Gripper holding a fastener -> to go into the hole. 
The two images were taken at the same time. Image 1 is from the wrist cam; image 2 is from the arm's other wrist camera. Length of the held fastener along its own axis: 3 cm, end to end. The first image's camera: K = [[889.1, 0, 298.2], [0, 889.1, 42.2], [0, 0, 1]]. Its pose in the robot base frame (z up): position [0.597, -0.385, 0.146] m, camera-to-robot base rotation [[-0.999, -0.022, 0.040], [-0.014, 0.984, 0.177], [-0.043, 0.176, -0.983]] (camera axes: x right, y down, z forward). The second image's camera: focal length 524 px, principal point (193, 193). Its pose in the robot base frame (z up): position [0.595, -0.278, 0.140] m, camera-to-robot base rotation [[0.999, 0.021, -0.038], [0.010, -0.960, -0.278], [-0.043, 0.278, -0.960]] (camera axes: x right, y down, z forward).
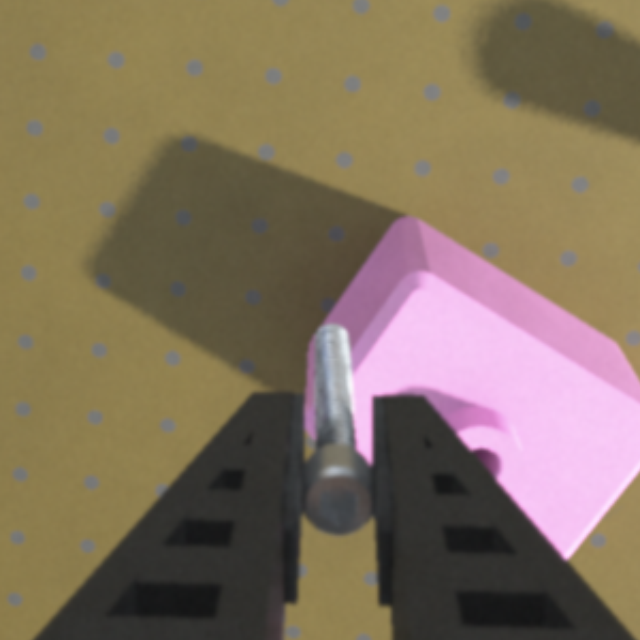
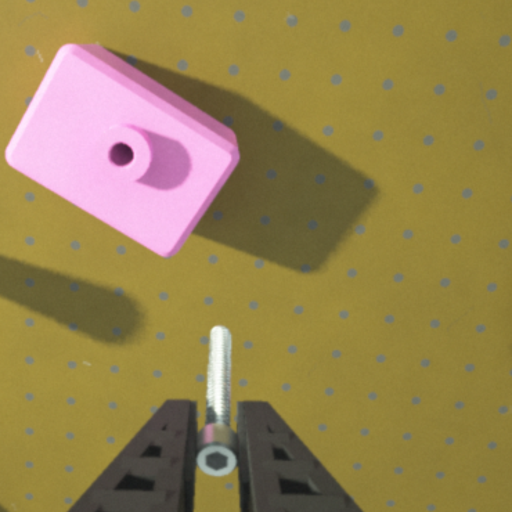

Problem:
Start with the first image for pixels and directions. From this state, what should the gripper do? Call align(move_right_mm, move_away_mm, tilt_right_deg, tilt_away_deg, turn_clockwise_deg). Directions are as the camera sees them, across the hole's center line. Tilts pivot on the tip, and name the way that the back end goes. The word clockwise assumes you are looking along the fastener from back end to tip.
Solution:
align(16.7, 33.8, -2, 3, 0)

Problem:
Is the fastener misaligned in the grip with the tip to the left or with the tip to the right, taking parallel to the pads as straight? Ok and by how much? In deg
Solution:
1 degree left

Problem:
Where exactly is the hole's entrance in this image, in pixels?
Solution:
(481, 465)

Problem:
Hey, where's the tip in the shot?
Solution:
(331, 339)

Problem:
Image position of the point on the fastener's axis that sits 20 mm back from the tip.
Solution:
(335, 434)

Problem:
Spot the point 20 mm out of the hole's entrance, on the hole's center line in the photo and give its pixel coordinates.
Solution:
(507, 571)

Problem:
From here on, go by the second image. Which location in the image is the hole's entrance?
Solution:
(121, 155)

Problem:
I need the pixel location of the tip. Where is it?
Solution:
(220, 334)

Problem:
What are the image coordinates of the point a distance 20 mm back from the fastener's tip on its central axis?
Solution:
(218, 408)

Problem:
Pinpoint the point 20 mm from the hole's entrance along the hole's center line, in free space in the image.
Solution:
(102, 178)

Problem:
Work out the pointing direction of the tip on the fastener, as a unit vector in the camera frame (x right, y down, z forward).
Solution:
[0.07, -0.33, 0.94]

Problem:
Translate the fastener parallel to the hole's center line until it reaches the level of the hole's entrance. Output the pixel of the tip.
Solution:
(220, 285)

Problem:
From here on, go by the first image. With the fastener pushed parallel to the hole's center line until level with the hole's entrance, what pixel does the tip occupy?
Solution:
(332, 263)
